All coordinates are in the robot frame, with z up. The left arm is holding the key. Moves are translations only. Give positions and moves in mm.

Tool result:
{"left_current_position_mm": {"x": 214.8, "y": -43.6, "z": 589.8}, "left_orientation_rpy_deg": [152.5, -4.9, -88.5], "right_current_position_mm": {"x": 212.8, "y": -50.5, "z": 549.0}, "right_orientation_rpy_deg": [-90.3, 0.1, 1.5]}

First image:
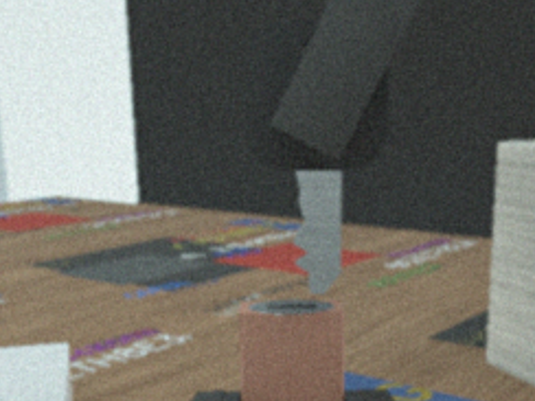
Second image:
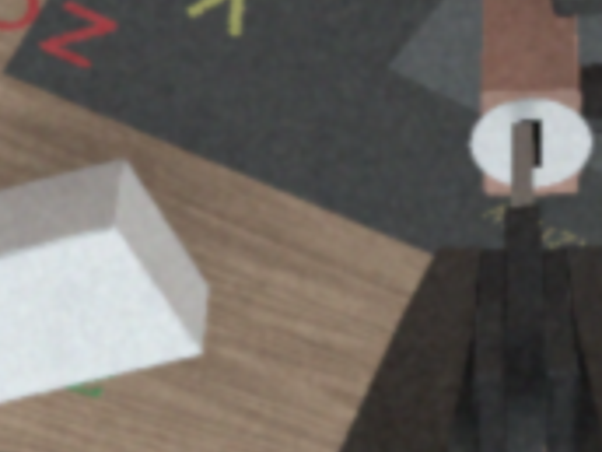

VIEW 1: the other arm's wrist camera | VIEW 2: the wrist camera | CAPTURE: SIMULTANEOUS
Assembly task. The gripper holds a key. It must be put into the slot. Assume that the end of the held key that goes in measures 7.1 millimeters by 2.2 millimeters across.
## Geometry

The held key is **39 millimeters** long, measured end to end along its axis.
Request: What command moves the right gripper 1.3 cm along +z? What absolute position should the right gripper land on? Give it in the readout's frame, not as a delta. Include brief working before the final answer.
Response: Now at {"x": 212.8, "y": -50.5, "z": 549.0}
Move by {"x": 0.0, "y": 0.0, "z": 13.0}
x: 212.8 + 0.0 = 212.8
y: -50.5 + 0.0 = -50.5
z: 549.0 + 13.0 = 562.0
Answer: {"x": 212.8, "y": -50.5, "z": 562.0}
